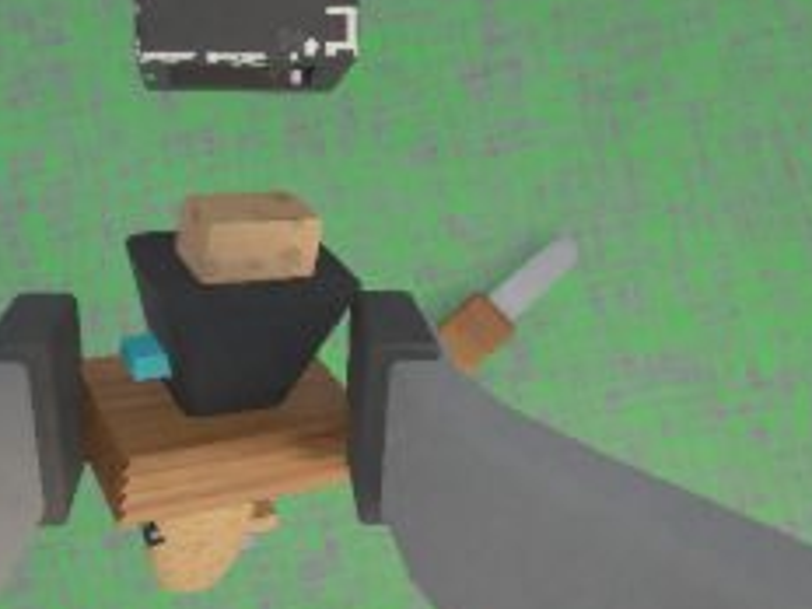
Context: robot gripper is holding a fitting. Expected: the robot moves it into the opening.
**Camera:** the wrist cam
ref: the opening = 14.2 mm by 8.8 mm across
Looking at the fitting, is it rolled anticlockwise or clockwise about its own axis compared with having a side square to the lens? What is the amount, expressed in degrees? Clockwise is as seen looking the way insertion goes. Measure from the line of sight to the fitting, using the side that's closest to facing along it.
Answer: 28.8° clockwise
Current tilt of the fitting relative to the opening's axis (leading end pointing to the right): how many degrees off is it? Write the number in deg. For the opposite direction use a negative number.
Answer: 9.0
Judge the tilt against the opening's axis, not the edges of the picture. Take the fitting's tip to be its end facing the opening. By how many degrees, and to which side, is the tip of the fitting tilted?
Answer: 9.0° to the right
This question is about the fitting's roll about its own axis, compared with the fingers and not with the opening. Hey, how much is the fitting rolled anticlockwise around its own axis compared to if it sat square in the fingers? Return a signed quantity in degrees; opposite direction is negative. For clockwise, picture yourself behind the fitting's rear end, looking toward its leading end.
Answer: -24.6
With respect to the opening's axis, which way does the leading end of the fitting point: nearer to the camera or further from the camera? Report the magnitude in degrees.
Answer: 27.1° nearer
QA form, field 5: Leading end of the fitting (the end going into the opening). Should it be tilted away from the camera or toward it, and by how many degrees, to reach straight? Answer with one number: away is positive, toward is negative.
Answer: 27.1°
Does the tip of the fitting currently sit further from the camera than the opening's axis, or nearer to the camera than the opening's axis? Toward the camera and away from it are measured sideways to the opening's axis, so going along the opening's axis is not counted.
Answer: Nearer
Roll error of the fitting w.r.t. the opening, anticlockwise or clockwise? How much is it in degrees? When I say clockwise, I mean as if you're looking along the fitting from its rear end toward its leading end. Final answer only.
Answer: 23.4° clockwise
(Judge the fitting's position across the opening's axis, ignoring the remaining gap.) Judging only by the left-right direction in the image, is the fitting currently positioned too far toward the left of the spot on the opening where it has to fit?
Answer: No
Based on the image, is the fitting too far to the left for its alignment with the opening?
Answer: No
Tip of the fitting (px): (253, 206)
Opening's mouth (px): (243, 76)
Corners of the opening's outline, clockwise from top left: (172, 65), (318, 67), (306, 86), (174, 85)
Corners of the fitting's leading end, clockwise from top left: (186, 194), (290, 191), (320, 218), (212, 224)
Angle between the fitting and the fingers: 99.6°
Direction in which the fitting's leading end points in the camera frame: [0.16, -0.81, -0.57]
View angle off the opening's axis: 78.0°
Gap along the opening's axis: 13.3 mm
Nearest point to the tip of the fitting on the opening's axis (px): (243, 208)
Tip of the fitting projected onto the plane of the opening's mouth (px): (253, 69)
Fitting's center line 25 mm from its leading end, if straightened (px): (254, 449)
